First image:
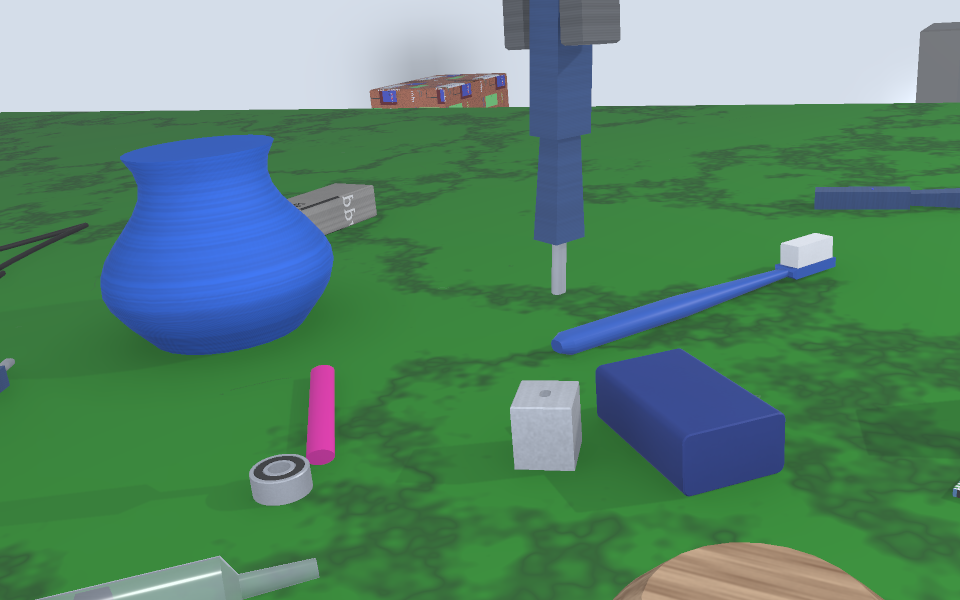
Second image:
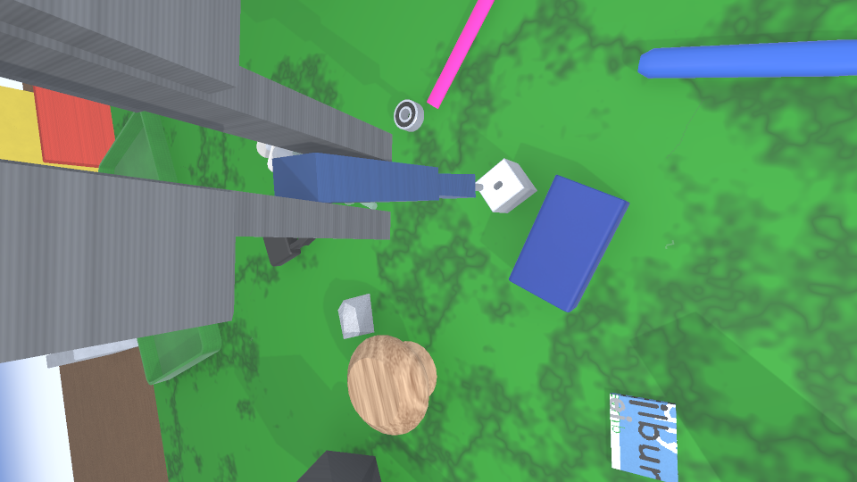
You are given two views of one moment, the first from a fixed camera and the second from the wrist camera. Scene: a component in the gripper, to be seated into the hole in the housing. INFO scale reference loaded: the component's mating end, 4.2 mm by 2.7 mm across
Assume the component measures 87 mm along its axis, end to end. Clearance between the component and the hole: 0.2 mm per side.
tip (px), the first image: [558, 292]
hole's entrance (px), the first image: [545, 393]
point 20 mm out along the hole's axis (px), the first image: [540, 324]
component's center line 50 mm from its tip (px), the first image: [560, 99]
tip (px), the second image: [478, 187]
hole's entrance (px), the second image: [498, 185]
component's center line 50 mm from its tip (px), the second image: [403, 184]
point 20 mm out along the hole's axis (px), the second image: [478, 181]
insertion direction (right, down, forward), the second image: [0.54, -0.03, 0.84]
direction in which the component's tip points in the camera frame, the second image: [0.52, -0.10, 0.85]
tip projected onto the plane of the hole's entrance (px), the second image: [506, 192]
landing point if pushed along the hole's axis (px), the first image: [564, 391]

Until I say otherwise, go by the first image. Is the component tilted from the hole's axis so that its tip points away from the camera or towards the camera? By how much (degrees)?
away, 2 degrees

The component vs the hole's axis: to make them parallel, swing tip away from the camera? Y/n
no

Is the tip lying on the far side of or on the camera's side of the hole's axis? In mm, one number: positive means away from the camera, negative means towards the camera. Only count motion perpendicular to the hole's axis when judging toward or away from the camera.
0

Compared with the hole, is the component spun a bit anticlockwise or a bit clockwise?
clockwise

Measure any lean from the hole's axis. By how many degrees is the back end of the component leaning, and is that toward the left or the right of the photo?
4°, toward the right.

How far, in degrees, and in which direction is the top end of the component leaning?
4° to the right

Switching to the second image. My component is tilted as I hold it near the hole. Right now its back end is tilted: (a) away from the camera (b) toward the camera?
b
